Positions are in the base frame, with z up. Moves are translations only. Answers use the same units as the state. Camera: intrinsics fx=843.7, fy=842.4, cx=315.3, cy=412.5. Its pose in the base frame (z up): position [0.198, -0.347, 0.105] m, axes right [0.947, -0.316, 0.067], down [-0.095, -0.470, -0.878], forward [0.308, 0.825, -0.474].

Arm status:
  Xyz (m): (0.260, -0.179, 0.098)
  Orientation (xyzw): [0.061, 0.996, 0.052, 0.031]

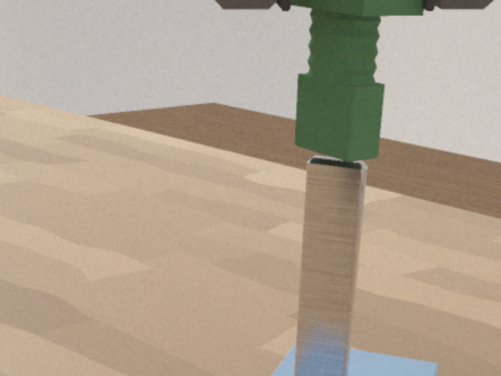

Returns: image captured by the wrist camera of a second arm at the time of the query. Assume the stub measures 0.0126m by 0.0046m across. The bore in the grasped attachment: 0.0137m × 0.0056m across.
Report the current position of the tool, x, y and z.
(0.260, -0.179, 0.098)
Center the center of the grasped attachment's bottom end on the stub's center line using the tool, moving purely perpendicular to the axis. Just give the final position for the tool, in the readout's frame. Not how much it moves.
(0.262, -0.176, 0.098)
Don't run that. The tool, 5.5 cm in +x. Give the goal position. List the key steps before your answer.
Now at (0.260, -0.179, 0.098)
Move by (0.055, 0.000, 0.000)
x: 0.260 + 0.055 = 0.315
y: -0.179 + 0.000 = -0.179
z: 0.098 + 0.000 = 0.098
=> (0.315, -0.179, 0.098)
